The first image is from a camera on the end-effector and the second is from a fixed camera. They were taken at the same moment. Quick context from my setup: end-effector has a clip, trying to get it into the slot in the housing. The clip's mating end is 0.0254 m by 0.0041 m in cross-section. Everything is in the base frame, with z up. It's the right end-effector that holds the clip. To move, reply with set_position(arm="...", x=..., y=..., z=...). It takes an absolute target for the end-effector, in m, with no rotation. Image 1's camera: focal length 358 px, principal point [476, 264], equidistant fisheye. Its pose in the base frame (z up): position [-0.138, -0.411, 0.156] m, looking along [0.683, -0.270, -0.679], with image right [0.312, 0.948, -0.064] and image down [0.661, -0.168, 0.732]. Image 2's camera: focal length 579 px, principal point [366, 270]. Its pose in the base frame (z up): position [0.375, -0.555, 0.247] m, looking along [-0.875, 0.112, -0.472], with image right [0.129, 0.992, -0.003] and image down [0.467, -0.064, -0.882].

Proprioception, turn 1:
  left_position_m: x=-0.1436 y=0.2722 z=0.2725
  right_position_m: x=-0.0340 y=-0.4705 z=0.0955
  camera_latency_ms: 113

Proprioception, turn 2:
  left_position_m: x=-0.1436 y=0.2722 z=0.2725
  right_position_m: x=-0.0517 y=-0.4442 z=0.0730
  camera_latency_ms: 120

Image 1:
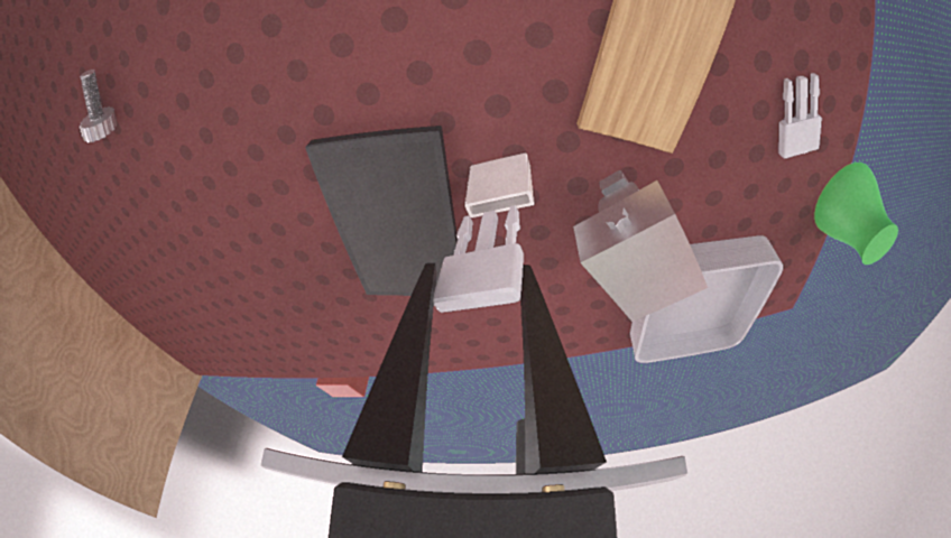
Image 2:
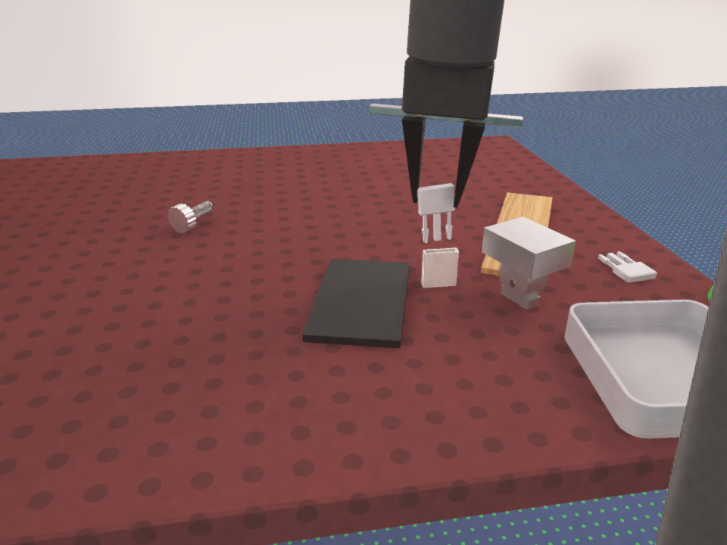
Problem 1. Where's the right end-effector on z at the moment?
0.0730
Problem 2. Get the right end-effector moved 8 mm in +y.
set_position(arm="right", x=-0.0517, y=-0.4362, z=0.0730)
